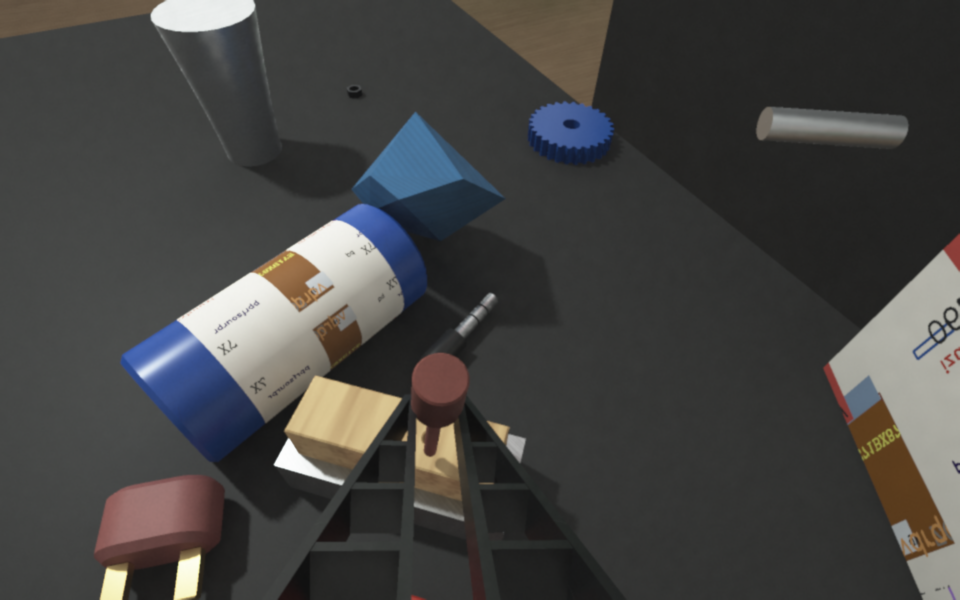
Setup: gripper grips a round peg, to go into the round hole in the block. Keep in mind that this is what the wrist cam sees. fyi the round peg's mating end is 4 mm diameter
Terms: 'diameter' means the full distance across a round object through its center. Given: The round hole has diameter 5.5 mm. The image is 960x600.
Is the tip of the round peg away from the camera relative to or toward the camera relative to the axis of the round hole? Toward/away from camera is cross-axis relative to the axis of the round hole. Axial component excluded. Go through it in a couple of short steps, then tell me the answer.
Lower end at (430, 450), round hole at (430, 437)
Gap along the axis ≈ 4.8 mm
Pushed straight in, it lands at (430, 456)
Its miss has a component of 18.4 px toward the camera
Scale that way ≈ 2.97 px/mm
Offset = 18.4 / 2.97 = 6.2 mm
Answer: Toward
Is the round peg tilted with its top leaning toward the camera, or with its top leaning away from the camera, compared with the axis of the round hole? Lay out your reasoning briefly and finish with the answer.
Lower end at (430, 450)
50 mm back along its center line: (440, 385)
If it were straight, that would be at (419, 363)
The difference has a component of 23.8 px toward the camera
At about 3.73 px/mm, that's 23.8 / 3.73 = 6.4 mm
Its top leans asin(6.4 / 50) = 7° that way, so its lower end points away from the camera
Answer: Toward
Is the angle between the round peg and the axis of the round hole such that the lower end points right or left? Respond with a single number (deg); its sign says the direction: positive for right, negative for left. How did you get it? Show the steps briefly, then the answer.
Lower end at (430, 450)
50 mm back along its center line: (440, 385)
If it were straight, that would be at (419, 363)
The difference has a component of 17.5 px right
At about 4.36 px/mm, that's 17.5 / 4.36 = 4.0 mm
Its top leans asin(4.0 / 50) = 5° that way, so its lower end points left
Answer: -5
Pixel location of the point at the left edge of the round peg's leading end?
(423, 451)
